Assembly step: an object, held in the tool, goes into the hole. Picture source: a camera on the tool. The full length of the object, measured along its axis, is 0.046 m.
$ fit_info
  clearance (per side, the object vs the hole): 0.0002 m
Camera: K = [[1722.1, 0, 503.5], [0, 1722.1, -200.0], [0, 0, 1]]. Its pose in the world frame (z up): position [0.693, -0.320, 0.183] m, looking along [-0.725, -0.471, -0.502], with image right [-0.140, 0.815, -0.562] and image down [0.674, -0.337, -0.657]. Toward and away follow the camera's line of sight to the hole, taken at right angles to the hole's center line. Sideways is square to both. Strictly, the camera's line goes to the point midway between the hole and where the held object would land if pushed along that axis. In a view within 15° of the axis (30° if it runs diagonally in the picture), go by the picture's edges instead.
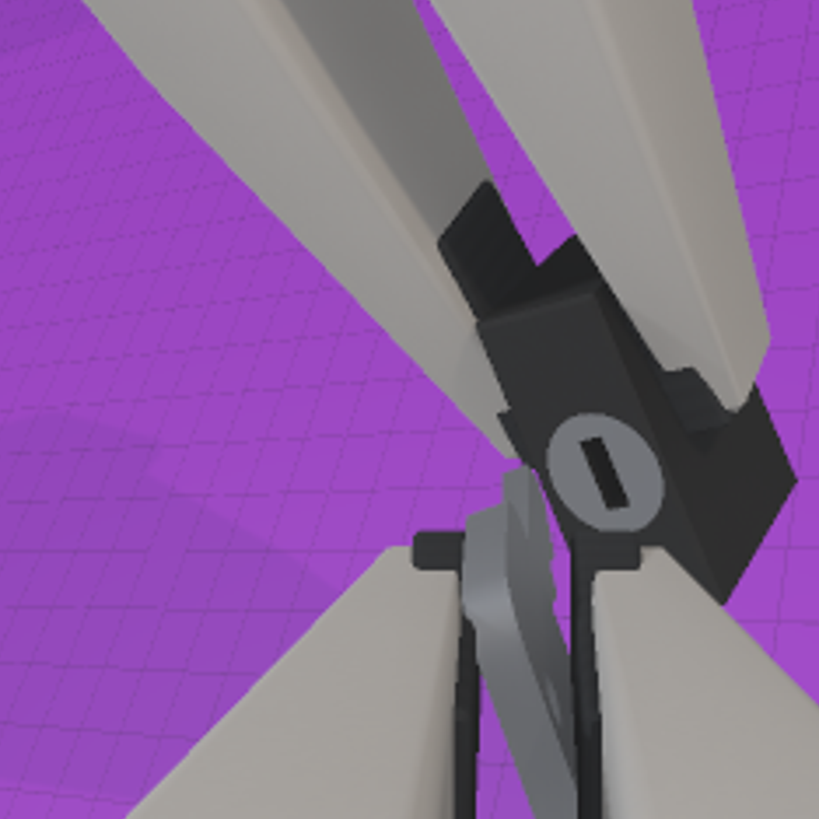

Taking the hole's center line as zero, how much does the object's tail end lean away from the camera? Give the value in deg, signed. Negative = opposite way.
-24
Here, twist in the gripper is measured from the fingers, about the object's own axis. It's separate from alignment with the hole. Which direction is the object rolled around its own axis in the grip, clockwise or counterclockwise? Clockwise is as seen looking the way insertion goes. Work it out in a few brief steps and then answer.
Across its tip, its midline runs from (516, 498) to (540, 489)
Square in the fingers, that would run from (515, 493) to (541, 494)
So it's rolled about 20° counterclockwise
Final answer: counterclockwise
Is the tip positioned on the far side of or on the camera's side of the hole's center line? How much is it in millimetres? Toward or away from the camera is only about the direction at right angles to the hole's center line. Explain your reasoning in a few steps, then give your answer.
Tip at (528, 494), hole at (604, 473)
Gap along the axis ≈ 15.7 mm
Pushed straight in, it lands at (590, 421)
Its miss has a component of 28.5 px towards the camera
Scale that way ≈ 7.42 px/mm
Offset = 28.5 / 7.42 = 3.8 mm
Final answer: camera's side, 3.8 mm
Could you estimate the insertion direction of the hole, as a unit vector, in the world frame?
[-0.81, 0.00, -0.59]
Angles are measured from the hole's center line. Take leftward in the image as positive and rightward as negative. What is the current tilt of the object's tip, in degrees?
15°
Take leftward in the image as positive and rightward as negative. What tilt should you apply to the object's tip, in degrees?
-15°
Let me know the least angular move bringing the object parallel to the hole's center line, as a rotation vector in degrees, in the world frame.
[16, -1, -22]
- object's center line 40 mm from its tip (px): (530, 695)
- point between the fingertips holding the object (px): (526, 614)
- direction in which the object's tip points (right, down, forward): [0.01, 0.01, 1.00]
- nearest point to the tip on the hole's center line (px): (544, 550)
